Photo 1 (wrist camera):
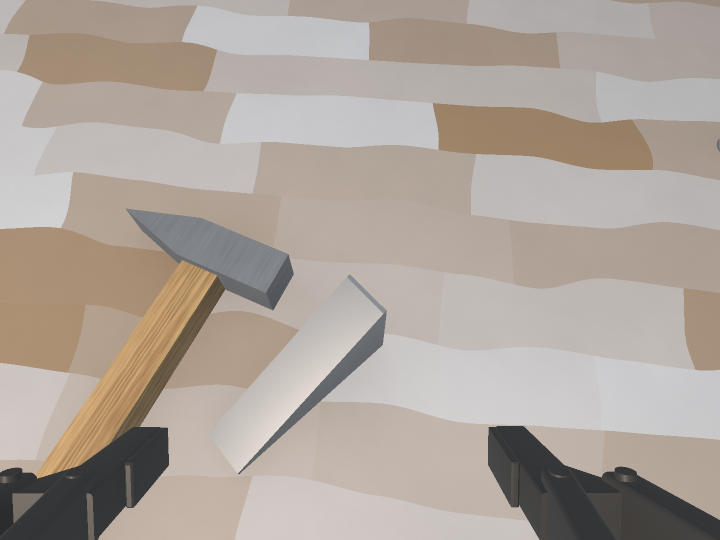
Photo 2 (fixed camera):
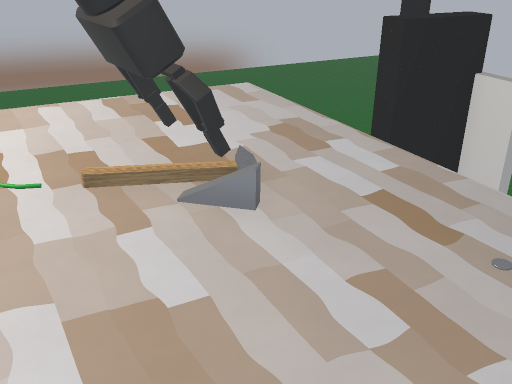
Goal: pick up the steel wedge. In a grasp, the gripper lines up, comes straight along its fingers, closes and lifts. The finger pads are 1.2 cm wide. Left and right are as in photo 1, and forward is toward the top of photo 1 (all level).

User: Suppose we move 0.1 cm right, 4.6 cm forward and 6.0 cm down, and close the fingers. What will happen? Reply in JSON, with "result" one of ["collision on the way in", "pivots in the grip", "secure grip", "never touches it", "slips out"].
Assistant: {"result": "slips out"}

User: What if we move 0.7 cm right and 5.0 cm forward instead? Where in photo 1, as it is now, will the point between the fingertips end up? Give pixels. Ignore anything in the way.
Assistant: (351, 292)

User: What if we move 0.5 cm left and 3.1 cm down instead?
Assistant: (320, 456)

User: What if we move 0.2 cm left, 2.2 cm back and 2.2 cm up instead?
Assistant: (311, 527)

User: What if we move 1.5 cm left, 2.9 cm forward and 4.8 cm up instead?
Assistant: (255, 293)

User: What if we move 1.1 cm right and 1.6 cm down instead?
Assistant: (365, 452)

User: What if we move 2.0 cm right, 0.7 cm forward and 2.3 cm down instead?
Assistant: (391, 432)

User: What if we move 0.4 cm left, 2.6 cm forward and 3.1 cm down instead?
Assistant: (323, 383)
